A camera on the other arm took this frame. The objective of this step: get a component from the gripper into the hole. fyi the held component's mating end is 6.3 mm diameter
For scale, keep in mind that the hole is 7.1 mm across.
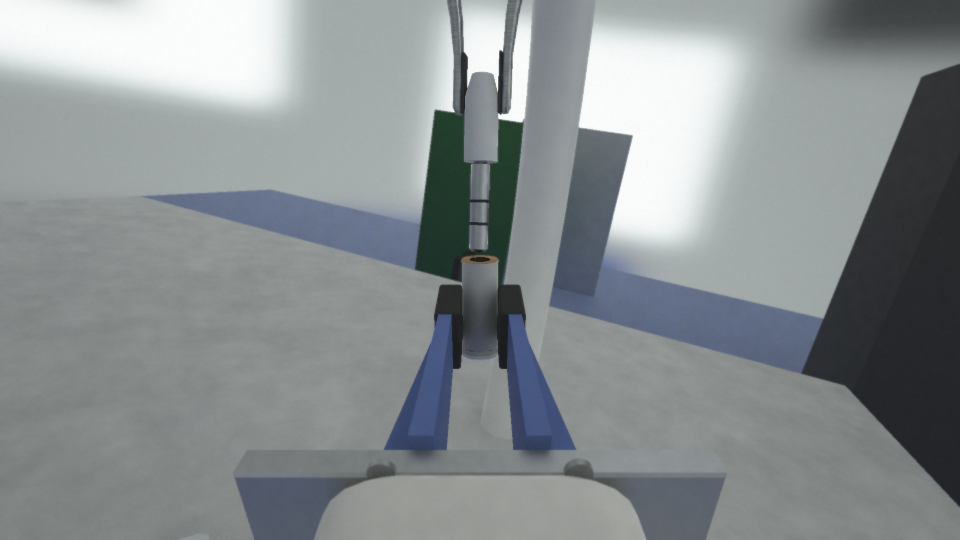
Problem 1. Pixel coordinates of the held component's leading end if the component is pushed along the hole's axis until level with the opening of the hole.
[478, 256]
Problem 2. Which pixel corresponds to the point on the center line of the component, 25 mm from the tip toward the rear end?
[480, 177]
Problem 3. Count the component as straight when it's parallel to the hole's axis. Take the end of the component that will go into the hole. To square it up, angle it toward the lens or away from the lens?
Away from the lens
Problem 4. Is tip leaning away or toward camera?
toward
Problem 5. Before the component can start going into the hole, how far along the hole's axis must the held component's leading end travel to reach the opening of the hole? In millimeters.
2.0 mm
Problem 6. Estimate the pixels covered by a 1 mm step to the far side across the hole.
0.7
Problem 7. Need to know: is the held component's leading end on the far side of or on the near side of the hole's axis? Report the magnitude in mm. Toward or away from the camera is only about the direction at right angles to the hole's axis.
3.6 mm to the far side
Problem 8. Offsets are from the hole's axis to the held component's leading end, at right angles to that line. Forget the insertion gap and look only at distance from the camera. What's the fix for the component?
Move it toward the camera.
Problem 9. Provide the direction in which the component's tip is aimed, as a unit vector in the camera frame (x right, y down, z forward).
[-0.02, 0.99, 0.14]
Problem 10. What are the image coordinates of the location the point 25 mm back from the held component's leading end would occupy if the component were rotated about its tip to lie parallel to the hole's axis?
[478, 176]
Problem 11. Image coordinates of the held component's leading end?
[478, 251]
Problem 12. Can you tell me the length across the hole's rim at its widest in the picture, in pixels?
21
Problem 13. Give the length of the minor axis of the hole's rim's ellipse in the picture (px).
5
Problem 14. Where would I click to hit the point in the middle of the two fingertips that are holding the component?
[481, 113]
